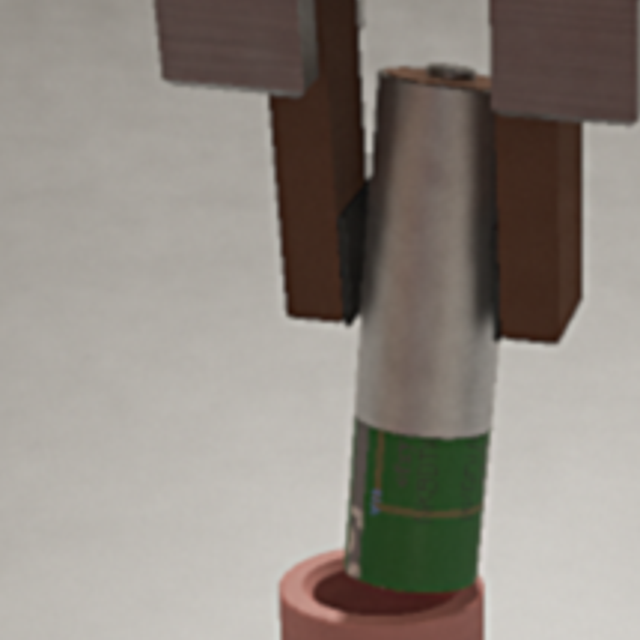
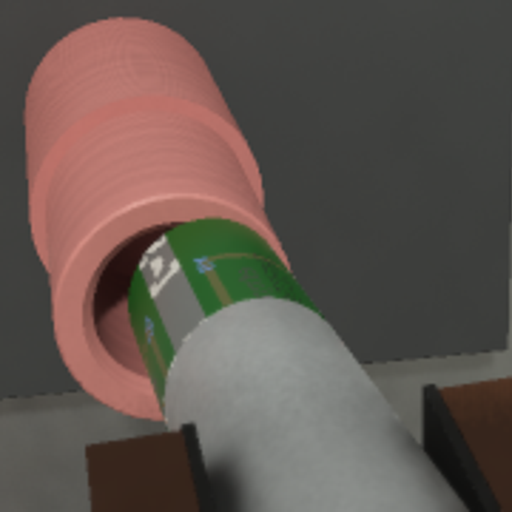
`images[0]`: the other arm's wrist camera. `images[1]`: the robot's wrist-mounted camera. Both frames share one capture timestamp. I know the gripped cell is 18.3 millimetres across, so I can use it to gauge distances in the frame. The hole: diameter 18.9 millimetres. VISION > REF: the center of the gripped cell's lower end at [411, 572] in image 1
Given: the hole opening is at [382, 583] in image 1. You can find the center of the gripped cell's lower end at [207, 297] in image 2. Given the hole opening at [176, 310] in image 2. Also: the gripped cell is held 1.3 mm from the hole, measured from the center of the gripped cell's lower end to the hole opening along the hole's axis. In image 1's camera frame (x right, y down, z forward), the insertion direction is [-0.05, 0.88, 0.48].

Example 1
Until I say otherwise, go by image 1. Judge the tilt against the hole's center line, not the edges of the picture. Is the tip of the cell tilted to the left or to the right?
The tip is tilted to the left.
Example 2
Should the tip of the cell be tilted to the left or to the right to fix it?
The tip should be tilted to the right.
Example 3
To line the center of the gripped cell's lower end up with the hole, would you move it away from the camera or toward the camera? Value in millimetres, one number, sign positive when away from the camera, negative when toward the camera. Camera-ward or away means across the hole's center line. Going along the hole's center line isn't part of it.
-0.7
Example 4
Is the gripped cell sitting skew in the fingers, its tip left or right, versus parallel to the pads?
left
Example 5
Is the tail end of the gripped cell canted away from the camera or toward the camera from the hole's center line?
away
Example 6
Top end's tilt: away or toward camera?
away
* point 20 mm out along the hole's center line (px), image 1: [378, 443]
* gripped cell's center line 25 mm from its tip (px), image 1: [425, 391]
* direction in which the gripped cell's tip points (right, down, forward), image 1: [-0.13, 0.92, 0.38]
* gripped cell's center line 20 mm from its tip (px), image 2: [256, 387]
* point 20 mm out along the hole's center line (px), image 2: [208, 428]
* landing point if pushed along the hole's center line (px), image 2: [205, 291]
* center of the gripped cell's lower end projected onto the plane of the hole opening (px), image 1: [411, 581]
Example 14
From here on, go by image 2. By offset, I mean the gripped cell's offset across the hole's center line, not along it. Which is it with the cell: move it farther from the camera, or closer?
Move it farther from the camera, 1.1 mm.
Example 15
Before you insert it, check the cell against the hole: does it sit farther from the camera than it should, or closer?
Closer
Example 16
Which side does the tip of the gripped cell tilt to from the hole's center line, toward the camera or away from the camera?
away
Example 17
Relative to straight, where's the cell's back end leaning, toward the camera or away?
It's leaning toward the camera.
